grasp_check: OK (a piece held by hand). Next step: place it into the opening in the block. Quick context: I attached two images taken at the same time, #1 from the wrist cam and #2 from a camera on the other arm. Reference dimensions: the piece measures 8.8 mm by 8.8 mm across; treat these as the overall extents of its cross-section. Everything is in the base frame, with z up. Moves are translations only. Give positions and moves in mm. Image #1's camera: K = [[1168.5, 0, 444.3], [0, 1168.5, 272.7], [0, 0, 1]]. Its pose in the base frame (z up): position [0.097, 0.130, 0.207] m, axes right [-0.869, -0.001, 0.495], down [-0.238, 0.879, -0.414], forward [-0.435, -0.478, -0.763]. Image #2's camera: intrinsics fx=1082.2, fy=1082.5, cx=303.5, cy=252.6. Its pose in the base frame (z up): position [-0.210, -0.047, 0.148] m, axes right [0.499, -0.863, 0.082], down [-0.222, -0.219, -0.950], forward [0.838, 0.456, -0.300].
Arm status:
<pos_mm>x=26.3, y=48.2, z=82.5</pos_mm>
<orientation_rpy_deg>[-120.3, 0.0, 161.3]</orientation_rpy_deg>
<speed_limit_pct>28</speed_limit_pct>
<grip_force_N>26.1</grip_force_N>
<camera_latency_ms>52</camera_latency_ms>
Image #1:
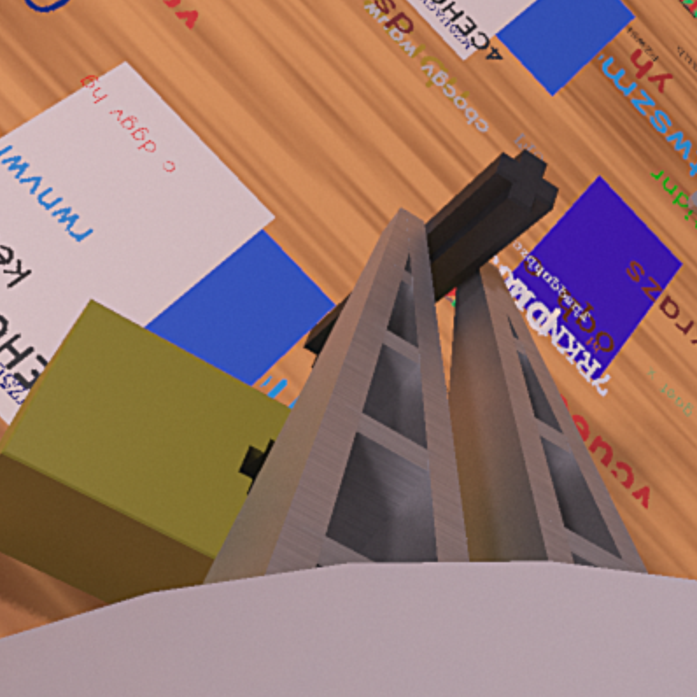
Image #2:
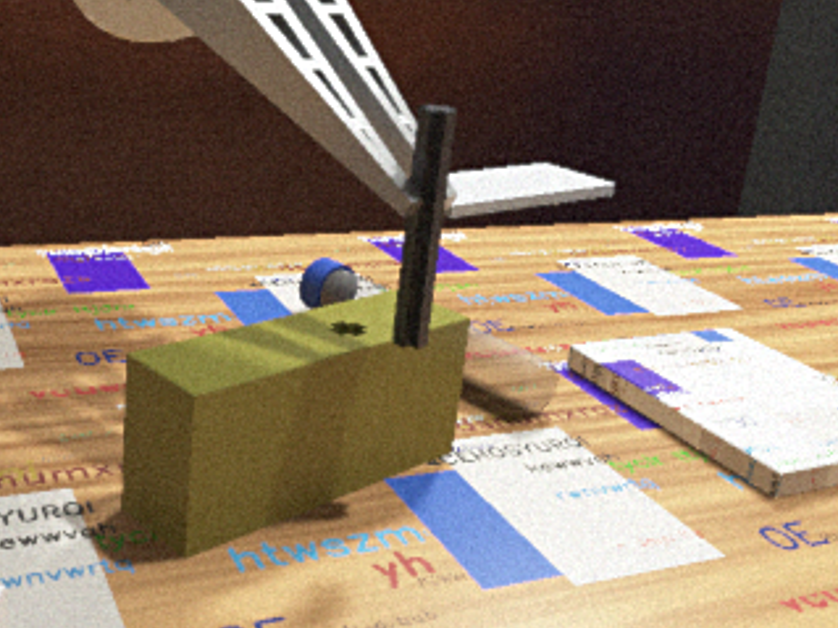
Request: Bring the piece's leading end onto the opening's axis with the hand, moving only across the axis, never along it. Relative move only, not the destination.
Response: x=6.8, y=20.6, z=0.0
